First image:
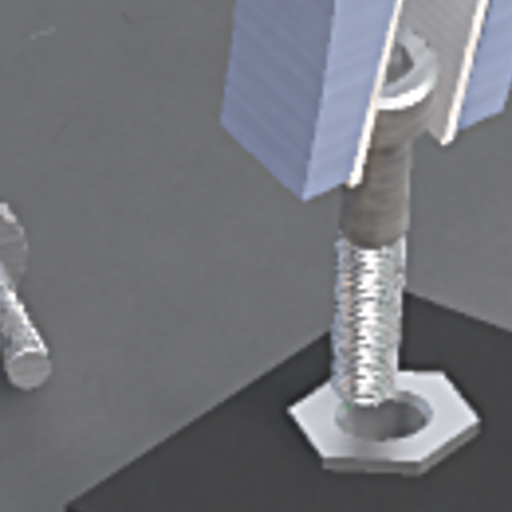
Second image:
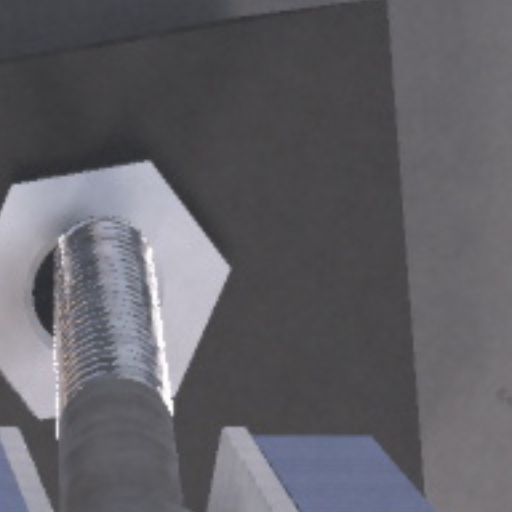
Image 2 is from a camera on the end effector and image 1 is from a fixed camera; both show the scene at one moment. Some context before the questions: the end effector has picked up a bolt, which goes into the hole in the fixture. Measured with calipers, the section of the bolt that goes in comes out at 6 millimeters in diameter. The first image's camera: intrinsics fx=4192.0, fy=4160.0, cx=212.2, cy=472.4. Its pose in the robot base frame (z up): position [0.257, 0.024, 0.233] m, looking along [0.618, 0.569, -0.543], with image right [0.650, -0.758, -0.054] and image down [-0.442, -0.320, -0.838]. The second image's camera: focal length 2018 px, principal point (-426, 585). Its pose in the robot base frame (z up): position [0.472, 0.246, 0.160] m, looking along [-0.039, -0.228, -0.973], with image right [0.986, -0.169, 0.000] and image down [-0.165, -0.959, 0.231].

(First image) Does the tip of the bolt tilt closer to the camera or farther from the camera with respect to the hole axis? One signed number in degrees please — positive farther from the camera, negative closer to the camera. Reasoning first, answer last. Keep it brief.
If it were straight, the bolt would be seen about 58° from end-on
It's seen about 37° from end-on
Its back end leans 58 - 37 = 21° closer to the camera, so its tip points farther from the camera
Answer: 21

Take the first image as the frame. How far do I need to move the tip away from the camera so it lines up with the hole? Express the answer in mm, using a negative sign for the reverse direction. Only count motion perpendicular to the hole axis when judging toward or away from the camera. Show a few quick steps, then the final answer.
The first image: tip at (363, 382), hole at (383, 414)
The second image: tip at (102, 258), hole at (94, 292)
Let g be the gap along the axis, d the offset away from the first image's camera, and s the offset to the right in the first image
s ≈ -1.7 mm
In the first image it looks 3.0 mm out along the axis: 0.85 g + 0.53 d = 3.0
In the second image it looks -2.1 mm across the axis (down is positive): -0.93 d + 0.36 s = -2.1
Solving: g = 2.5 mm, d = 1.6 mm
Answer: -1.6

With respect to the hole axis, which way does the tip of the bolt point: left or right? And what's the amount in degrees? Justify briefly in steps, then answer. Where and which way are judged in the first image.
Tip at (363, 382)
30 mm back along its center line: (376, 170)
If it were straight, that would be at (351, 90)
The difference has a component of 21.2 px right
At about 11.71 px/mm, that's 21.2 / 11.71 = 1.8 mm
Its back end leans asin(1.8 / 30) = 3° that way, so its tip points left
Answer: Left, 3°

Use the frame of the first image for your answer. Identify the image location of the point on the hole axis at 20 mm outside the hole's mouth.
(376, 223)

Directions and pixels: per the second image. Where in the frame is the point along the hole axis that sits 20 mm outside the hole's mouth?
(187, 325)

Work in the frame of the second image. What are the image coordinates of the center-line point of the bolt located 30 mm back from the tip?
(119, 493)

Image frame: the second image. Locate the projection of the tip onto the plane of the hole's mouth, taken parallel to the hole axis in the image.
(92, 255)

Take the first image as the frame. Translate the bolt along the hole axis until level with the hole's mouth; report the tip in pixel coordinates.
(364, 406)

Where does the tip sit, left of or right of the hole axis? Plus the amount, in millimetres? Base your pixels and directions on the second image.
Left, 0.3 mm

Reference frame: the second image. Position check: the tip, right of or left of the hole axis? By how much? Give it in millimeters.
Left, 0.3 mm
